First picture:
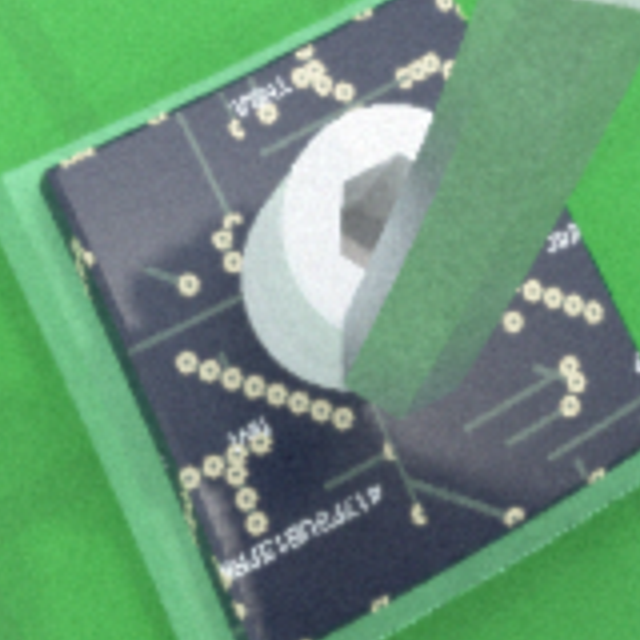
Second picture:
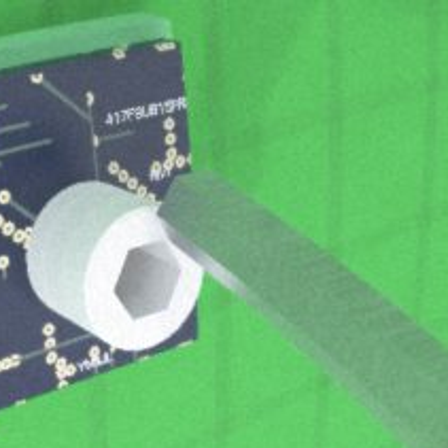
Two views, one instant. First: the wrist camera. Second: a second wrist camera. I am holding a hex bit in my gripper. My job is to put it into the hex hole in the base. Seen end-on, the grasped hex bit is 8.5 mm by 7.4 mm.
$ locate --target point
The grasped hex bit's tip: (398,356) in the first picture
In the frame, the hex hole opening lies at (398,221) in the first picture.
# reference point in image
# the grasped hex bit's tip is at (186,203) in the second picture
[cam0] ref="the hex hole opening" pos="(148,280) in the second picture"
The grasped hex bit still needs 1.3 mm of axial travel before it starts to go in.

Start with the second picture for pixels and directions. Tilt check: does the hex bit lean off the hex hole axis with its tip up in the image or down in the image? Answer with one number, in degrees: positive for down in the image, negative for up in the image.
-11
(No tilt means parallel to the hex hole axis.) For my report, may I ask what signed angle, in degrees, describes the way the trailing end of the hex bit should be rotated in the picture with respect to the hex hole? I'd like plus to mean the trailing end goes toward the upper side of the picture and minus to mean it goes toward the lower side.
+11°
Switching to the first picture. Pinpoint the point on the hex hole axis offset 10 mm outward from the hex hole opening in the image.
(449,164)
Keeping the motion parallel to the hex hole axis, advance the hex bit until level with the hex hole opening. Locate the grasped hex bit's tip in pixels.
(392,362)
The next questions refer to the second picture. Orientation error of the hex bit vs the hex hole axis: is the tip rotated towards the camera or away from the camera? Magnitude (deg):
towards, 4°
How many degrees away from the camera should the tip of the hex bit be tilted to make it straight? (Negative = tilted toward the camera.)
4°
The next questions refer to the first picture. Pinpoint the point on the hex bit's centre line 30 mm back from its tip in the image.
(541,68)
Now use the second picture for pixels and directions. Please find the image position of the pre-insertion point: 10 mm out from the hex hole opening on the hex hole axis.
(212,312)
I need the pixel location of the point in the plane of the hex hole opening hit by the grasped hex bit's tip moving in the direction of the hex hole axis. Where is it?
(178,200)
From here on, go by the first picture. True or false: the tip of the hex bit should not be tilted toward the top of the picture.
False
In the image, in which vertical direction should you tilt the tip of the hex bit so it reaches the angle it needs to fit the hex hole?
Up
